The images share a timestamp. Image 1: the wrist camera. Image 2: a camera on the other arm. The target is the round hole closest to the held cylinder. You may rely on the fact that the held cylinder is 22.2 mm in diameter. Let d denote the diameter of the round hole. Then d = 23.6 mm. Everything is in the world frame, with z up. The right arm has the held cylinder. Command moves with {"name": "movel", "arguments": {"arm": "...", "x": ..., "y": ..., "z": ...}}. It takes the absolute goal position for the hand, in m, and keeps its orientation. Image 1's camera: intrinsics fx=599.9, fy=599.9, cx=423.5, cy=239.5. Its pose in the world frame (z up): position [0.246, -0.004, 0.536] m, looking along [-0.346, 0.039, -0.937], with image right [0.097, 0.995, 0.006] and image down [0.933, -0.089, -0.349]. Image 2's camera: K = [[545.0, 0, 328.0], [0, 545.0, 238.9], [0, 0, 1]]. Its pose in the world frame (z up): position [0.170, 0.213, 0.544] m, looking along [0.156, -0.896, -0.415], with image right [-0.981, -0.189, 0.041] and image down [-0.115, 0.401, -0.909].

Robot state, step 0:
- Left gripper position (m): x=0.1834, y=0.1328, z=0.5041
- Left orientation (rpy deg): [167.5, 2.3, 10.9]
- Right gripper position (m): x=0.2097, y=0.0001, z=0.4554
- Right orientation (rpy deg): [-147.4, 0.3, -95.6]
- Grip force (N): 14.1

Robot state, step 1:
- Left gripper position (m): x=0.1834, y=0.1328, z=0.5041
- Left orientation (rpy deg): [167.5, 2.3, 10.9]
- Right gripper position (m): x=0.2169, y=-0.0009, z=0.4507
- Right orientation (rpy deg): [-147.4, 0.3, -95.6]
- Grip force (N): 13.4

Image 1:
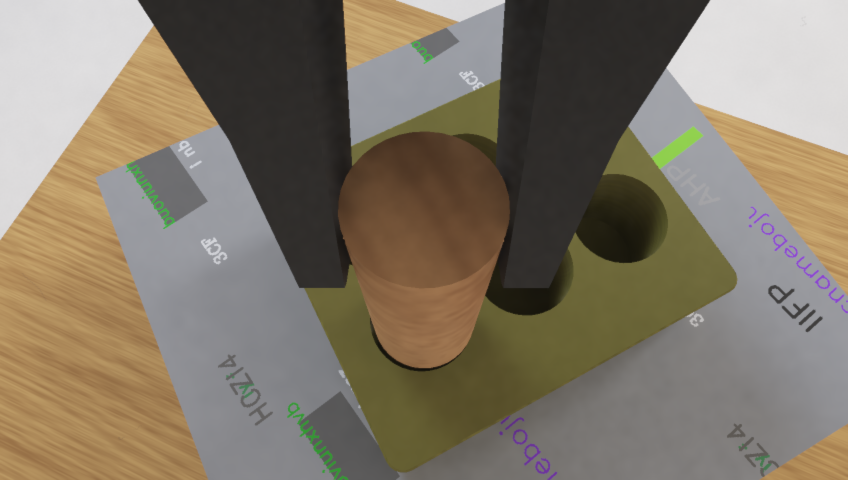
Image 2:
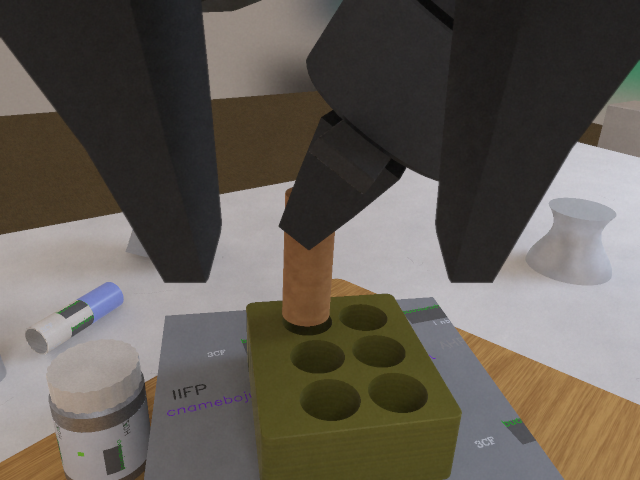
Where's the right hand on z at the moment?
0.4507 m
